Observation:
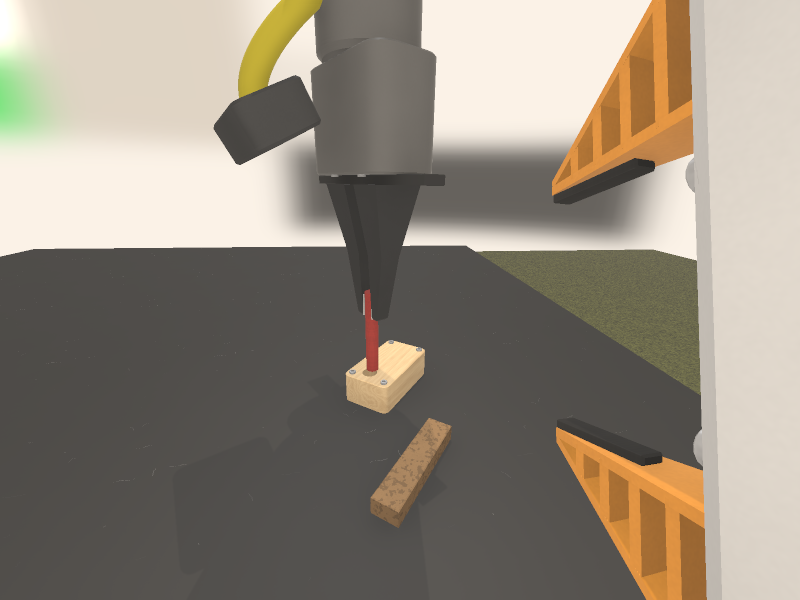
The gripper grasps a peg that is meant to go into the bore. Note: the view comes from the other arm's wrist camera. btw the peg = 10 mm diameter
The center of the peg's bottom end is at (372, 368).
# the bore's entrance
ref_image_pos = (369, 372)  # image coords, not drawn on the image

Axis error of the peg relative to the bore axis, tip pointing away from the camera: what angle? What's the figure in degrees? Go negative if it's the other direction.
2
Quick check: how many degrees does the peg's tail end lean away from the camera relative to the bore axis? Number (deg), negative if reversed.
-2
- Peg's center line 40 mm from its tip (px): (371, 324)
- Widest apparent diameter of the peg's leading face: 12 px
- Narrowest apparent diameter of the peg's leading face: 7 px
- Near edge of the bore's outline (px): (369, 376)
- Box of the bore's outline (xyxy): [362, 368, 377, 376]
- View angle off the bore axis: 58°
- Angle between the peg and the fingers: 3°
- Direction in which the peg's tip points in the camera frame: [-0.02, 0.93, 0.38]
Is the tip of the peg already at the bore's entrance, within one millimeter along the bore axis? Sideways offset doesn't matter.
No
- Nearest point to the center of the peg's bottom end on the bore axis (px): (369, 367)
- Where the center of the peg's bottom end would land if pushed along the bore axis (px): (372, 372)
